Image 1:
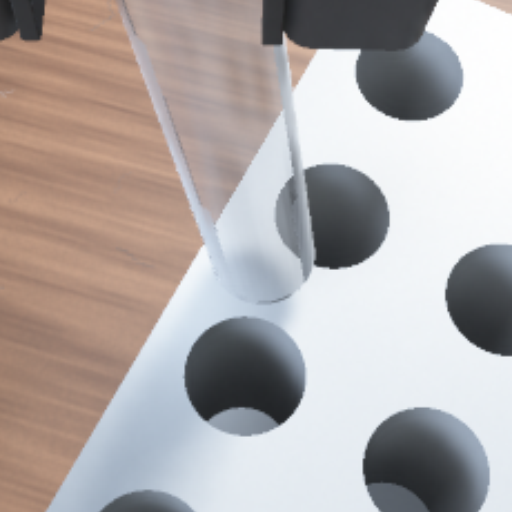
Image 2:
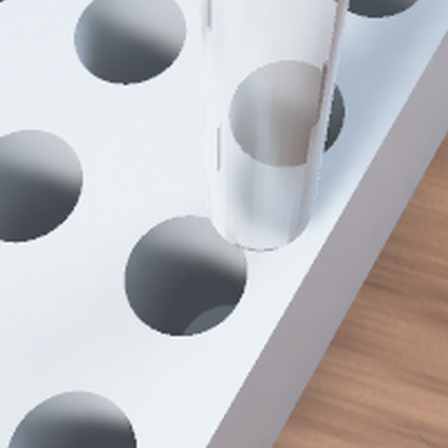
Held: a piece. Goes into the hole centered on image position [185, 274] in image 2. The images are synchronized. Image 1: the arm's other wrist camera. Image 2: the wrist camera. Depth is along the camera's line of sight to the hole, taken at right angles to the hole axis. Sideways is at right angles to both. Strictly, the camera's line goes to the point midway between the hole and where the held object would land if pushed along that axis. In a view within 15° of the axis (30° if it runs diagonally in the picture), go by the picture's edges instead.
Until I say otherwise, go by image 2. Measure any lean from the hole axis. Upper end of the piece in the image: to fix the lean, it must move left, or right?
left
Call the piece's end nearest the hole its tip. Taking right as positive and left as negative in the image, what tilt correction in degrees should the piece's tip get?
6°
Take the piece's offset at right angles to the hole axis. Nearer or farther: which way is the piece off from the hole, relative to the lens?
Farther
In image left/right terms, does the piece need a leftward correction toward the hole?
Yes
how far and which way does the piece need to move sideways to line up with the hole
10.9 mm left
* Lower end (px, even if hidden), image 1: (263, 257)
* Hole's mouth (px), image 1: (332, 215)
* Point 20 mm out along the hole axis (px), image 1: (345, 142)
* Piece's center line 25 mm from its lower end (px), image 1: (242, 173)
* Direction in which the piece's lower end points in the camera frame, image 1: [0.11, 0.43, 0.90]
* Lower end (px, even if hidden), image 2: (260, 203)
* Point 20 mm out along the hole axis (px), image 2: (158, 219)
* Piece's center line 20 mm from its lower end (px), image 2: (265, 134)
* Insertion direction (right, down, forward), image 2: [0.00, 0.46, 0.89]
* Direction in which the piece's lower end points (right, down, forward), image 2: [-0.11, 0.48, 0.87]
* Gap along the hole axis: 4.0 mm
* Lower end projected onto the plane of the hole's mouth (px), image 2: (264, 214)
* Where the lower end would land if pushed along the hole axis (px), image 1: (262, 269)
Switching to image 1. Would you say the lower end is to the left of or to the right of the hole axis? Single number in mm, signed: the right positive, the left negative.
-7.6
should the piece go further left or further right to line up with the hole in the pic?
further right
